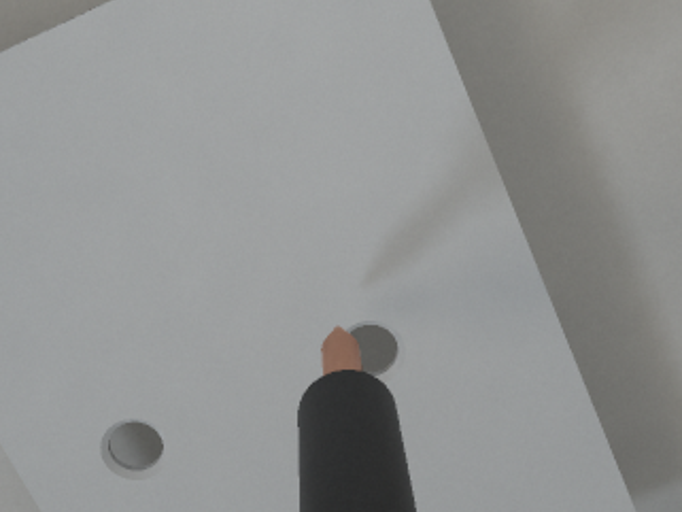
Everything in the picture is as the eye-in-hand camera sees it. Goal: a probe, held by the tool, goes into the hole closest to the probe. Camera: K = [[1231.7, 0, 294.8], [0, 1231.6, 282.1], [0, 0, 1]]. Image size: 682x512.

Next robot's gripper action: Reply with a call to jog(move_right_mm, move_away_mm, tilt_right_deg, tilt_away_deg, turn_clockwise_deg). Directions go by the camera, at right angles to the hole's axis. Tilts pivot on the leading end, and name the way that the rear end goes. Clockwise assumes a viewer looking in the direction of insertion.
jog(3.6, 6.3, 0, 1, 0)
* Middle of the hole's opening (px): (370, 353)
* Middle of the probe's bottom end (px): (338, 328)
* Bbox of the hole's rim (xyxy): [341, 327, 398, 379]
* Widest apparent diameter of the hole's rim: 57 px
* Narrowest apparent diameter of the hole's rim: 52 px
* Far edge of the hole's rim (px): (373, 379)
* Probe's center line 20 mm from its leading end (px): (345, 397)
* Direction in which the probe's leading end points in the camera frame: [-0.01, -0.34, 0.94]
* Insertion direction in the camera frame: [0.00, -0.35, 0.94]
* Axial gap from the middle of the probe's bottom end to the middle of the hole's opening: 5 mm
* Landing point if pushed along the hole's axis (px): (336, 312)
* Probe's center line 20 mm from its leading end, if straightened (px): (344, 399)
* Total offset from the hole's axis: 7 mm
